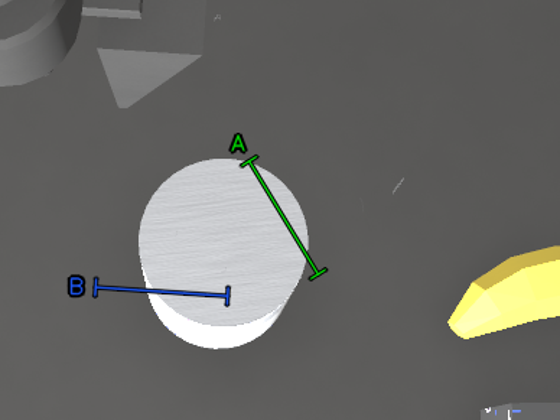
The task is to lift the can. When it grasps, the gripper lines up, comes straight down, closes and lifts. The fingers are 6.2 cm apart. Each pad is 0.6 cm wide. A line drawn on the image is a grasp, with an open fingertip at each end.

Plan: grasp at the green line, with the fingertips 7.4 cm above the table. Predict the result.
It slips out as the fingers close.
